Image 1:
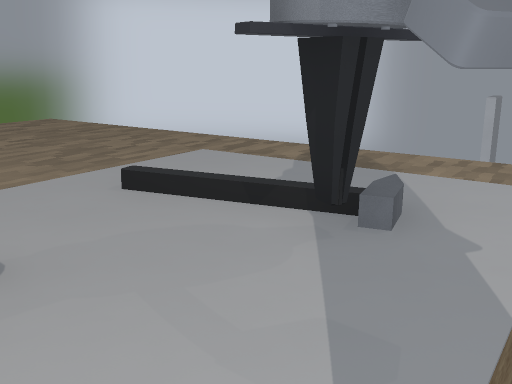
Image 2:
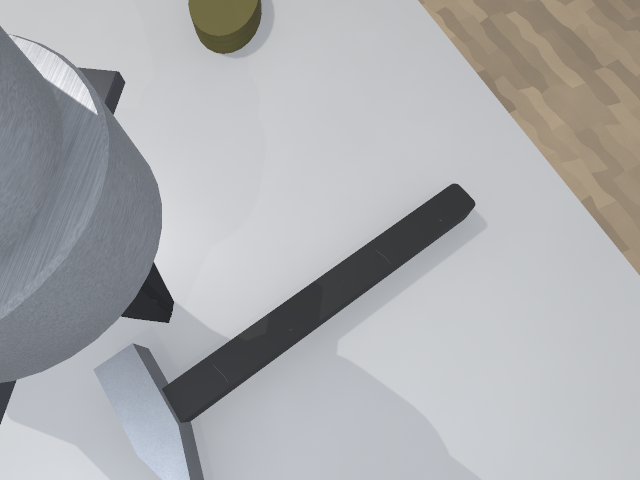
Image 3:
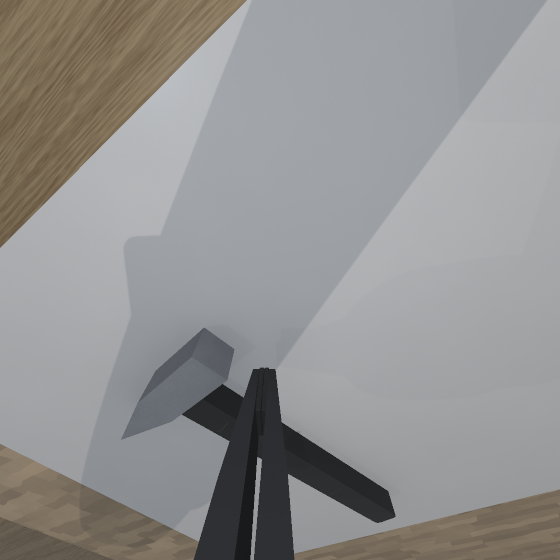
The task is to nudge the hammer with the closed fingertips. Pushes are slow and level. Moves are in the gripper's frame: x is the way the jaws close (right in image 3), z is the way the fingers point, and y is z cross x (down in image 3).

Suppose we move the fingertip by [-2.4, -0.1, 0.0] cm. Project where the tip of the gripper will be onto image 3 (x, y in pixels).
[215, 378]

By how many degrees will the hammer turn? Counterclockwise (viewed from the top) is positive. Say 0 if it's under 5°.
10
